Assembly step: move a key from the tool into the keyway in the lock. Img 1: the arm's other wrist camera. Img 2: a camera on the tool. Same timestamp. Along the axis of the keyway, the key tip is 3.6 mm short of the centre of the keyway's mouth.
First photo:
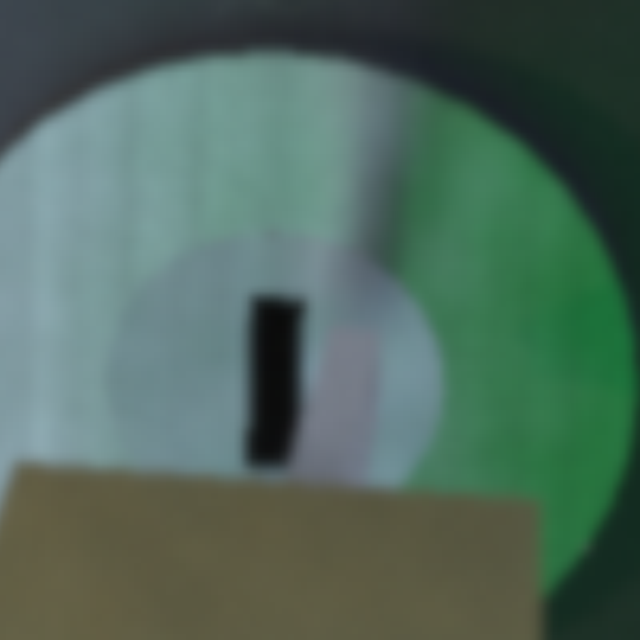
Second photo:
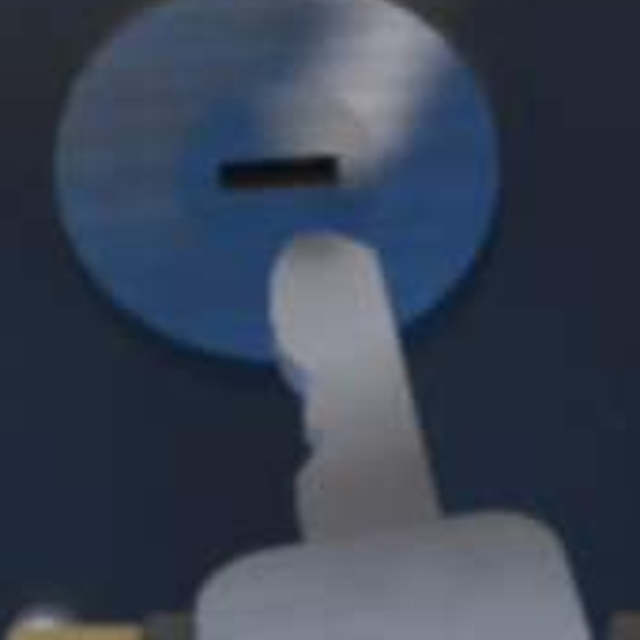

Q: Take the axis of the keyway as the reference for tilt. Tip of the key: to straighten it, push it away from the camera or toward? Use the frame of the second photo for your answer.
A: Toward

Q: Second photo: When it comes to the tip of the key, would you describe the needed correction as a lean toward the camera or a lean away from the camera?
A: Toward

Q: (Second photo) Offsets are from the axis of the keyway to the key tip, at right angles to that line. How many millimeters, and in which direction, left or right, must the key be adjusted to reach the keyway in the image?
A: 3 mm, left

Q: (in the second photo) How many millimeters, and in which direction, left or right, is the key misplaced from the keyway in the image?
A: 3 mm, right

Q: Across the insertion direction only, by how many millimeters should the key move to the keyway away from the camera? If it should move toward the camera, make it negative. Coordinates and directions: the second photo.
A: -3 mm

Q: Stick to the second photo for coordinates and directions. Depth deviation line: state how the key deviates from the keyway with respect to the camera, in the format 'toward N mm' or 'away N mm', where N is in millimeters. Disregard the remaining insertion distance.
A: away 3 mm

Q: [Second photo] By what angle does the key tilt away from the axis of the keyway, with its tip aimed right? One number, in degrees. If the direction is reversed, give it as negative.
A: -10

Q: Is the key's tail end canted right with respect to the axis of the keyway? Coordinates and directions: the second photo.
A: Yes
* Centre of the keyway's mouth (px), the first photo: (274, 382)
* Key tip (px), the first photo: (355, 391)
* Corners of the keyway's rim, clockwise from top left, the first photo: (248, 293), (306, 296), (300, 470), (243, 467)
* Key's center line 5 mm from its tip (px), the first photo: (340, 446)
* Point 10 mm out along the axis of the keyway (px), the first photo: (245, 537)
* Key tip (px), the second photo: (311, 247)
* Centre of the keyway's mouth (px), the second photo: (279, 172)
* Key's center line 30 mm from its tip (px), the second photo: (372, 550)
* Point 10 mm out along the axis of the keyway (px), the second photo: (264, 262)
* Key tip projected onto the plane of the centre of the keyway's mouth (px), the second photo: (315, 215)
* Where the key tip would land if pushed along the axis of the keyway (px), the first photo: (363, 339)
